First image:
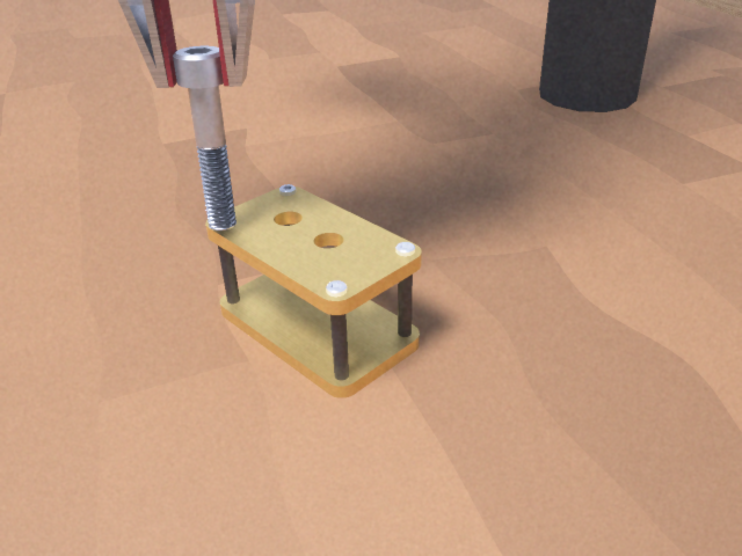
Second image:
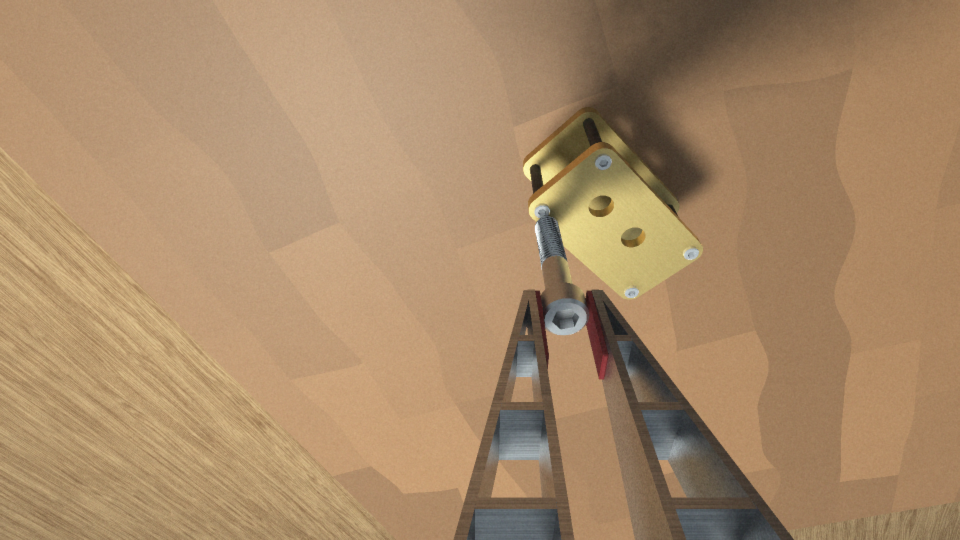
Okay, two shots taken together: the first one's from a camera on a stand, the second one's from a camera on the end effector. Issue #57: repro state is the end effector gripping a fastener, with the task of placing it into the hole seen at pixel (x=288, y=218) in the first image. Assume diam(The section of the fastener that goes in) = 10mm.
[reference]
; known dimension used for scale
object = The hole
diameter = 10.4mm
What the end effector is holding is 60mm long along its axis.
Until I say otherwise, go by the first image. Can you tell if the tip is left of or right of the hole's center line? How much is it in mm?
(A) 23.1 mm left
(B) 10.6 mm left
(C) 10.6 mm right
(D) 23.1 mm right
A
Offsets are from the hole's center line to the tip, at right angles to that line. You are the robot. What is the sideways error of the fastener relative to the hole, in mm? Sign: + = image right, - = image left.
-23.1 mm
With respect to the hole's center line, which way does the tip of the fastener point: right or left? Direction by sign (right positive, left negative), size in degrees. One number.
-1
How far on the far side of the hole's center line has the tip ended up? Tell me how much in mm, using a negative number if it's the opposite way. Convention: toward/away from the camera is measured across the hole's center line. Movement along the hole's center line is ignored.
-3.3
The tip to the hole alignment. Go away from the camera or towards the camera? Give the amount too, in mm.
3.3 mm away
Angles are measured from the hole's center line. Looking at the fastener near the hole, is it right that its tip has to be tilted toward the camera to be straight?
No
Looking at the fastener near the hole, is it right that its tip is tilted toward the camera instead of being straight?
Yes
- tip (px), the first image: [222, 224]
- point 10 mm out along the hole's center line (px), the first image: [285, 193]
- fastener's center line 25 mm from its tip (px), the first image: [213, 157]
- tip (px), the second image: [546, 226]
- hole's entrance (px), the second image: [601, 206]
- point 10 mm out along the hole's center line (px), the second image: [605, 220]
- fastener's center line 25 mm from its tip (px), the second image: [553, 259]
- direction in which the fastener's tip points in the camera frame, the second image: [0.00, -0.56, 0.83]
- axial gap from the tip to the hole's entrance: 2.4 mm
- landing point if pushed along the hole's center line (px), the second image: [546, 222]
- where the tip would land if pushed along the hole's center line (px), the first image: [223, 230]
